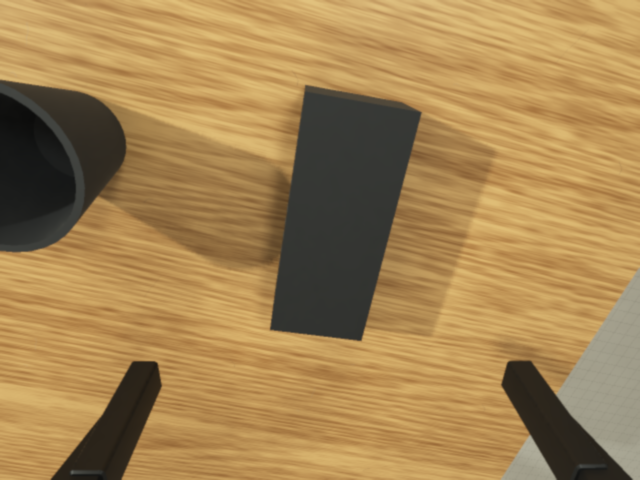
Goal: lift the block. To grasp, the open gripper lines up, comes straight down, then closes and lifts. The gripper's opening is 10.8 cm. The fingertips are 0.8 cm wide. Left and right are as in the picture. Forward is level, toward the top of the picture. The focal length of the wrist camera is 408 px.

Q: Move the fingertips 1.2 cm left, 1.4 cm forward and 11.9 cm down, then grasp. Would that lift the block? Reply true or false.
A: true

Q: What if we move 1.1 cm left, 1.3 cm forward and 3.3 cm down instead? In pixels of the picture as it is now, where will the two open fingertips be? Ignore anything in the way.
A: (153, 283) and (442, 284)

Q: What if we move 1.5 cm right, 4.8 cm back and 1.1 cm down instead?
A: (229, 449) and (505, 446)

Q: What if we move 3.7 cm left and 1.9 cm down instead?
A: (71, 337) and (379, 337)

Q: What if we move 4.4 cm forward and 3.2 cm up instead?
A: (68, 316) and (614, 317)

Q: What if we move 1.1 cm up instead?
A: (148, 401) and (519, 398)

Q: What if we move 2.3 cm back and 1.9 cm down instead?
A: (188, 386) and (471, 385)

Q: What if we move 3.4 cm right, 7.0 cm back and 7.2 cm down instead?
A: (287, 377) and (483, 377)

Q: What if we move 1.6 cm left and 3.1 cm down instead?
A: (144, 316) and (426, 316)
